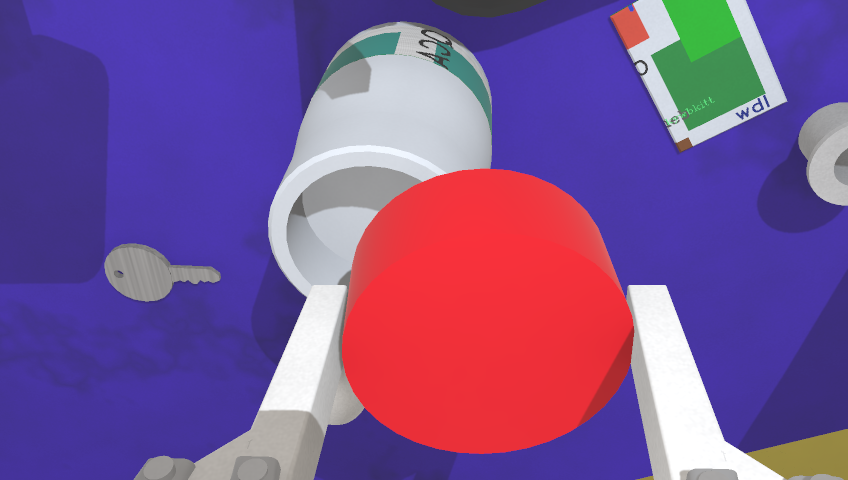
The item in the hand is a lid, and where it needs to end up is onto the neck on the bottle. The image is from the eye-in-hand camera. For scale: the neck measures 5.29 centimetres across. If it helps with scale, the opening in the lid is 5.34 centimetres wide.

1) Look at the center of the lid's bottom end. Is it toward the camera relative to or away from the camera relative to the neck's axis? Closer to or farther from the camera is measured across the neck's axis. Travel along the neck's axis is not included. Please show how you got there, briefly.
Leading end at (479, 281), neck at (374, 244)
Gap along the axis ≈ 15.4 mm
Pushed straight on, it lands at (479, 242)
Its miss has a component of 15.6 px toward the camera
Scale that way ≈ 3.38 px/mm
Offset = 15.6 / 3.38 = 4.6 mm
So: Toward
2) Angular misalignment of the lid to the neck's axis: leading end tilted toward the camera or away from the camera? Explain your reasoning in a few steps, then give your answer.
If it were straight, the lid would be seen about 38° from end-on
It's seen about 37° from end-on
Its rear end leans 38 - 37 = 1° toward the camera, so its leading end points away from the camera
So: Away
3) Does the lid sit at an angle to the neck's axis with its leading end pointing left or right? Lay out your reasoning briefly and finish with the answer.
Leading end at (479, 281)
20 mm back along its center line: (486, 340)
If it were straight, that would be at (477, 342)
The difference has a component of 7.9 px right
At about 5.0 px/mm, that's 7.9 / 5.0 = 1.6 mm
Its rear end leans asin(1.6 / 20) = 5° that way, so its leading end points left
So: Left
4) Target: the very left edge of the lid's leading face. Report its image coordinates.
(351, 270)
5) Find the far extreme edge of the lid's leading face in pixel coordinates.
(462, 374)
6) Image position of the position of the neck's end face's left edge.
(271, 231)
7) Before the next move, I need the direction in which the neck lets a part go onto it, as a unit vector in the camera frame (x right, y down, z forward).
[0.08, -0.57, 0.82]
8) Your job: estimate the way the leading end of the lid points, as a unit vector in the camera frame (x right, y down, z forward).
[-0.01, -0.55, 0.84]
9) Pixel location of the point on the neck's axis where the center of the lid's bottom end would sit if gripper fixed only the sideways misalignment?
(365, 283)
